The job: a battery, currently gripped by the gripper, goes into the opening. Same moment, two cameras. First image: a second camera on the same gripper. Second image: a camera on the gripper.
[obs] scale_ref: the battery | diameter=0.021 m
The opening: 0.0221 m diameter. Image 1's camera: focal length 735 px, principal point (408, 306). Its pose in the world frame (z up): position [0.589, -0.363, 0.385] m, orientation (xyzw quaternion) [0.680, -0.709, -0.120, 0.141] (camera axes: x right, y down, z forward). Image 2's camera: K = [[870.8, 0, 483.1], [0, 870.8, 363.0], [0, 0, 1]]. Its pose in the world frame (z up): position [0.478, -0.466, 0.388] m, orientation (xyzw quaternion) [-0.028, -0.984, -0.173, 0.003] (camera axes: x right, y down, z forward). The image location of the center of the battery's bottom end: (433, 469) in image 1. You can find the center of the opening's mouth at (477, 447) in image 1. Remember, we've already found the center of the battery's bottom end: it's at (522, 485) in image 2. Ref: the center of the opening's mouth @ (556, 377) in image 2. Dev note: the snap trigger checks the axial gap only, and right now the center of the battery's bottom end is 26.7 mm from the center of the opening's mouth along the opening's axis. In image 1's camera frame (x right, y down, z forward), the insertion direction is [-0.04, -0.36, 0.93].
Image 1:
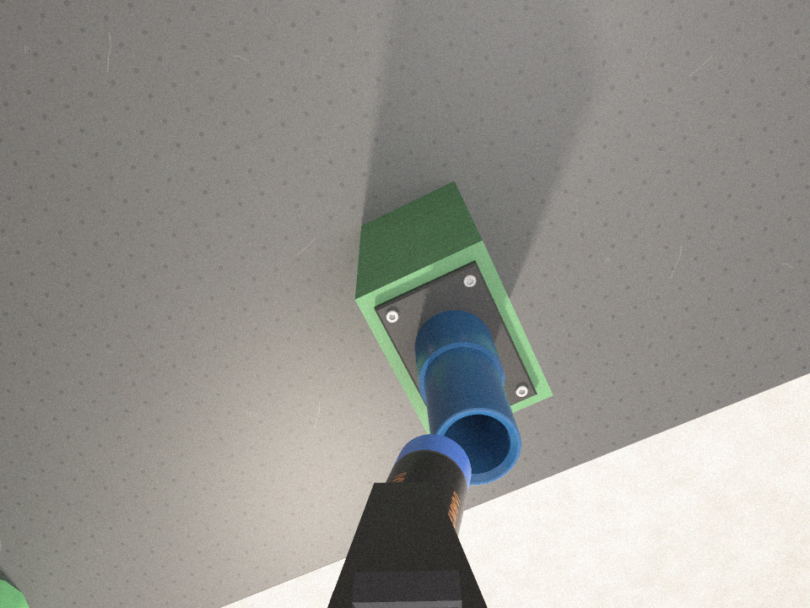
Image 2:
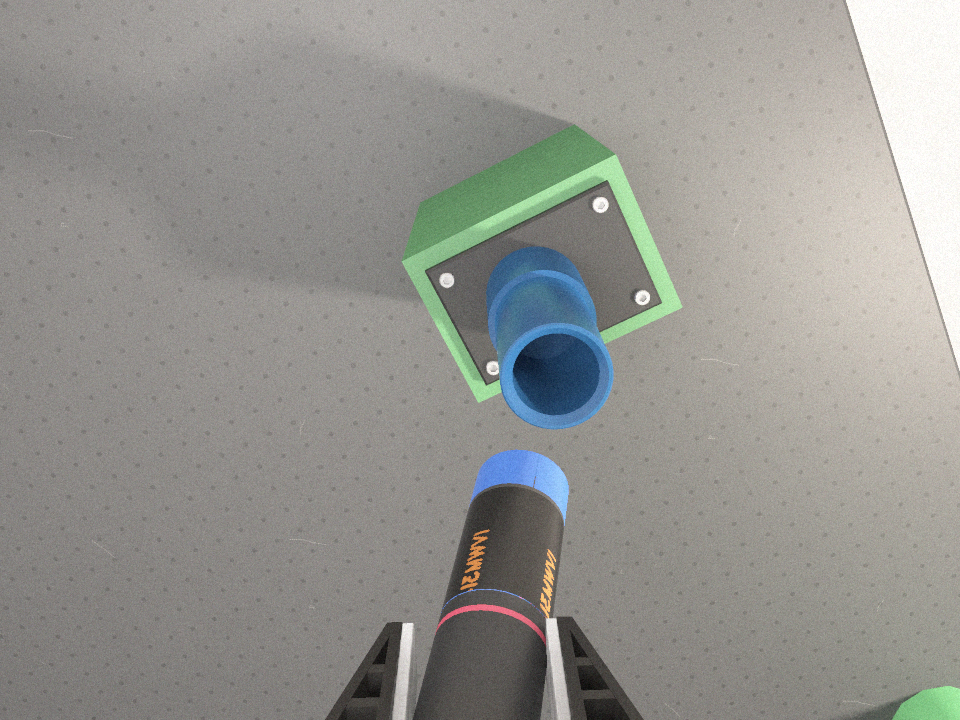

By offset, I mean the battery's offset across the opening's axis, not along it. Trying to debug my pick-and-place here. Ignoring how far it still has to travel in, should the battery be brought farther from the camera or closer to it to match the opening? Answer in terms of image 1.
Farther

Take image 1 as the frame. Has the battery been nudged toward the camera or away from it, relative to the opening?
Toward it

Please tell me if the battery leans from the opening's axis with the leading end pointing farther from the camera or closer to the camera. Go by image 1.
farther

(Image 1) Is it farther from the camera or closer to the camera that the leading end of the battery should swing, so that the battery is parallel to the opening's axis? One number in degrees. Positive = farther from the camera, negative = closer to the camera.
-12

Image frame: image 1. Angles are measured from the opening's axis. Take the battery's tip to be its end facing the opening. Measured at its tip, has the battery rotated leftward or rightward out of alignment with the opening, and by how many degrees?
Rightward, 10°

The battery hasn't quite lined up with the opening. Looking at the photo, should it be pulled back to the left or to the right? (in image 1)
It should be pulled back to the right.
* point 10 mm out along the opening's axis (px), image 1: (481, 465)
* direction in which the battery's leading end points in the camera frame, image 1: [0.17, -0.18, 0.97]
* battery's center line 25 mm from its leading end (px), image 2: (507, 564)
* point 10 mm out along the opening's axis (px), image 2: (560, 392)
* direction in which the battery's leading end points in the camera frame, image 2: [0.16, -0.53, 0.84]
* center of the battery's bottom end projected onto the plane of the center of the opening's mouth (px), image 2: (516, 436)
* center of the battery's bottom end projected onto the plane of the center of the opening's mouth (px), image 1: (427, 420)
